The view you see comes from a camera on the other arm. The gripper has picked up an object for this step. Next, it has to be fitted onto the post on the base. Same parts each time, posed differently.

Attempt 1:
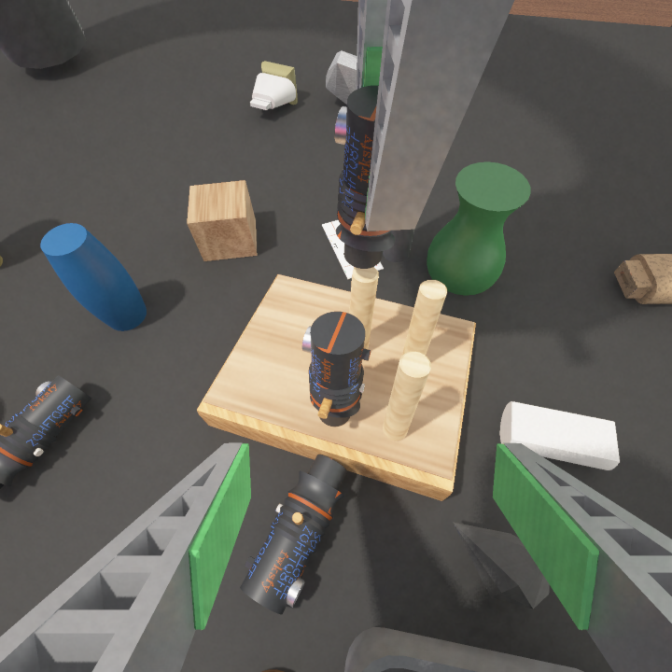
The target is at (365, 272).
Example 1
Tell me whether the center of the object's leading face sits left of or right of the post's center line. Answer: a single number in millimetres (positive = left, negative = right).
2

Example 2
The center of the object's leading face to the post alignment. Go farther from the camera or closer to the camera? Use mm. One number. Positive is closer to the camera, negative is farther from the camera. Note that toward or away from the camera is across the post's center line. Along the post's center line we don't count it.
0

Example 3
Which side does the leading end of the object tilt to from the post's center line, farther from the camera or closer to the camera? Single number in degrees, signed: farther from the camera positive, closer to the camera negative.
6
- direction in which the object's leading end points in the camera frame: [-0.03, 0.54, 0.84]

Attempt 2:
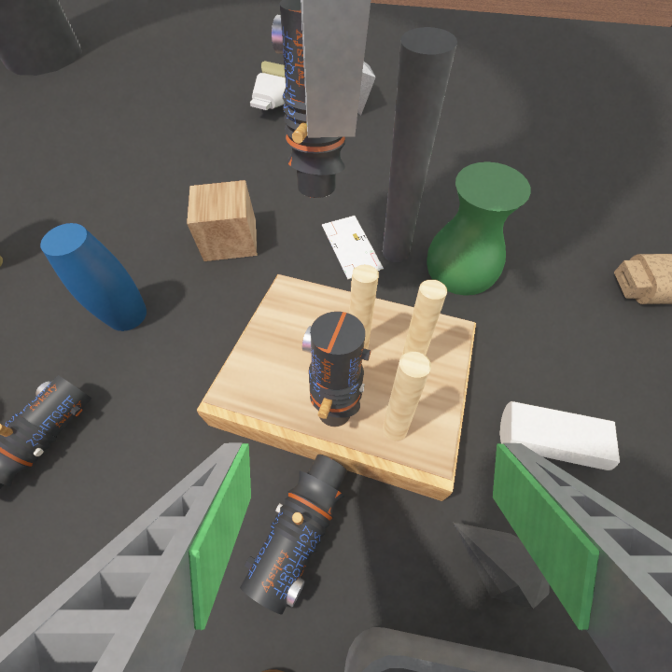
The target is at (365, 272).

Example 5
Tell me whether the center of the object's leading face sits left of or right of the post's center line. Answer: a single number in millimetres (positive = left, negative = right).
21

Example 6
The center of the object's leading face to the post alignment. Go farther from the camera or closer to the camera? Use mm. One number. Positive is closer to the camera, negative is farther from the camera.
23

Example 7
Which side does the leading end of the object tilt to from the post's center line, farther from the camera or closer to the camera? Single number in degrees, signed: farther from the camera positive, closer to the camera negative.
0
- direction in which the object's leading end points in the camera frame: [-0.02, 0.62, 0.79]

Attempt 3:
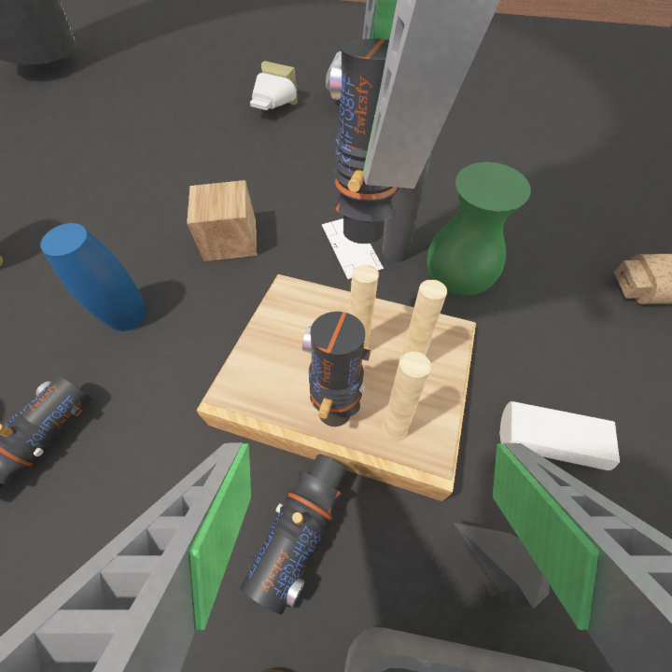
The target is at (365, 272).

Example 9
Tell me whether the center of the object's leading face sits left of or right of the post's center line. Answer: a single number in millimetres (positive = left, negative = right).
3

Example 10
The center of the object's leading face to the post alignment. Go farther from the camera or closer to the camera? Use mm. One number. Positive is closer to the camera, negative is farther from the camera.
2

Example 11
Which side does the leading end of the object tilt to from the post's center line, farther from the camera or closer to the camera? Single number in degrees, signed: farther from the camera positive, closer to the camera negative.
-2
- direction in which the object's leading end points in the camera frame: [-0.01, 0.65, 0.76]

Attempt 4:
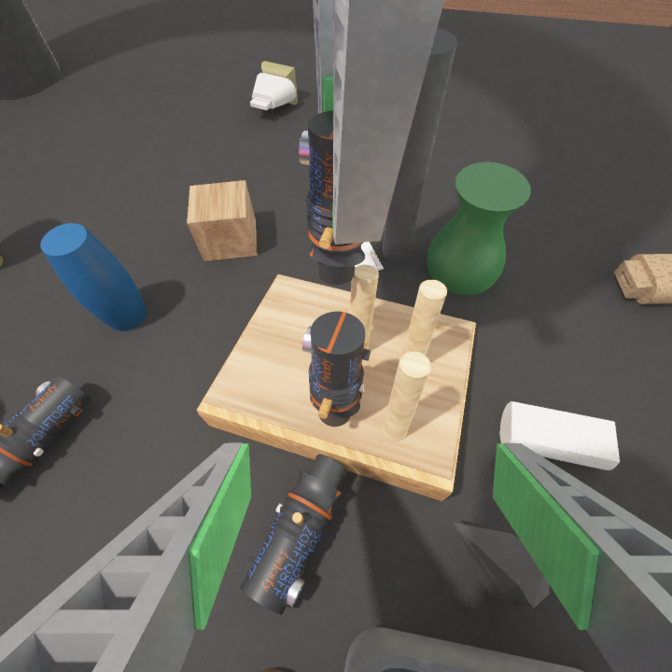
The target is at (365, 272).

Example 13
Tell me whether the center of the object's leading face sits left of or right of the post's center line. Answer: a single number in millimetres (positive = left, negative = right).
12

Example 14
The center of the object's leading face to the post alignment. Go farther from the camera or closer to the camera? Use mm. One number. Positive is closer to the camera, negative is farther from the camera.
-2

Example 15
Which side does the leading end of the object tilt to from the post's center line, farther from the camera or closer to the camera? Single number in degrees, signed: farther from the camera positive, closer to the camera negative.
0
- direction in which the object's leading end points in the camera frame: [-0.02, 0.62, 0.79]

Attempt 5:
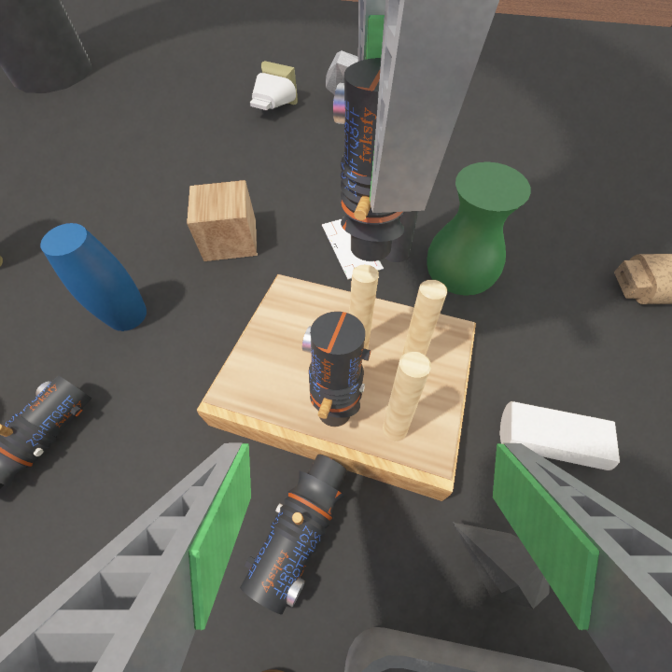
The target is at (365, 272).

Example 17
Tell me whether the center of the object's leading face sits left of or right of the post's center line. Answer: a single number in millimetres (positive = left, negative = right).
-1

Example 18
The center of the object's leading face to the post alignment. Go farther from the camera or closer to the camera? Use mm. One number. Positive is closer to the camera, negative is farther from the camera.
-5

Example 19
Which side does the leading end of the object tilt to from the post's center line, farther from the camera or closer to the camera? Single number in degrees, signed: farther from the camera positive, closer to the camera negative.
3
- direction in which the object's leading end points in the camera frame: [0.02, 0.57, 0.82]

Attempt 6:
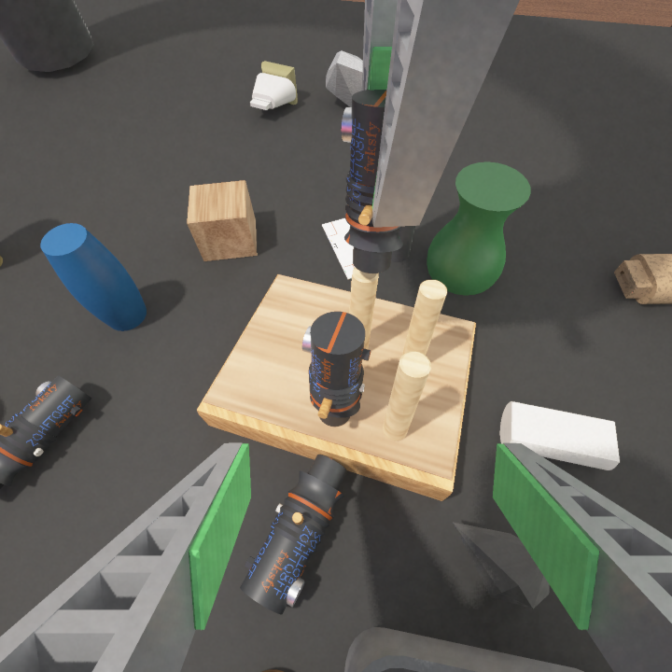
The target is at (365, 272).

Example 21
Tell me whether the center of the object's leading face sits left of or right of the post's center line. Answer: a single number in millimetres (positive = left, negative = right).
-2

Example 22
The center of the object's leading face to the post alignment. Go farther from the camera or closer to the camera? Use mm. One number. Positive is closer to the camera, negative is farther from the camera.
-1

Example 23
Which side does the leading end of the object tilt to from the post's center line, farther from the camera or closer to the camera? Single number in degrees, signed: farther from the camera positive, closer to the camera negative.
-7
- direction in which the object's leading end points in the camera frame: [0.00, 0.71, 0.71]
